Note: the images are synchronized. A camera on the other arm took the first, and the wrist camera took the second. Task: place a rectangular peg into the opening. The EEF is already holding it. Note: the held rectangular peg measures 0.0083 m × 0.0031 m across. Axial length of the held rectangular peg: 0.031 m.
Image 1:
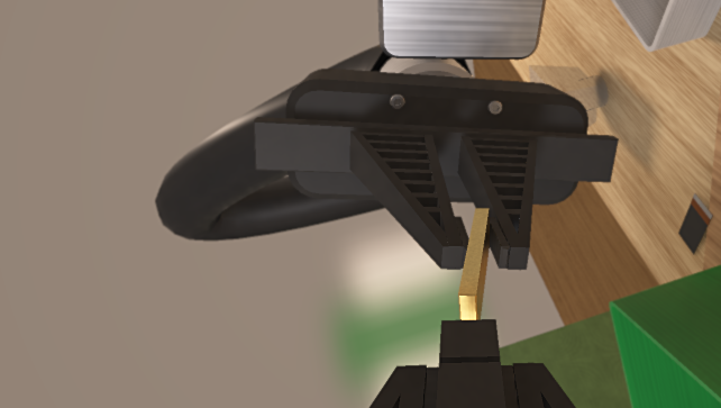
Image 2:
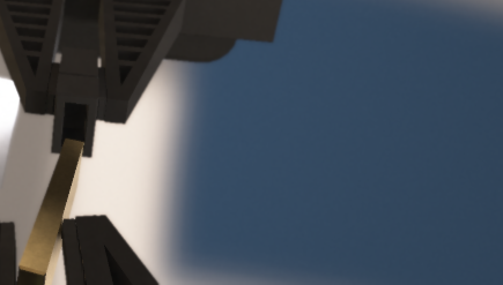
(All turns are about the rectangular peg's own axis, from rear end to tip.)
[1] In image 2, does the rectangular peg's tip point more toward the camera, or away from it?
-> Away
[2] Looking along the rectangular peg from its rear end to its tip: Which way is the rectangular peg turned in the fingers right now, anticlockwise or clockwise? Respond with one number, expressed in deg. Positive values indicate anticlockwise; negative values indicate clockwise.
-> -9
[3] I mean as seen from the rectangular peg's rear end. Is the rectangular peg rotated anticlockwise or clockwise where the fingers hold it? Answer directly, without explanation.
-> Clockwise
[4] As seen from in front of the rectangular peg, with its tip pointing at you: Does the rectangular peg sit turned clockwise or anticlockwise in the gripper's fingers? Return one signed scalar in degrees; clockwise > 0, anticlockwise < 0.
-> -9
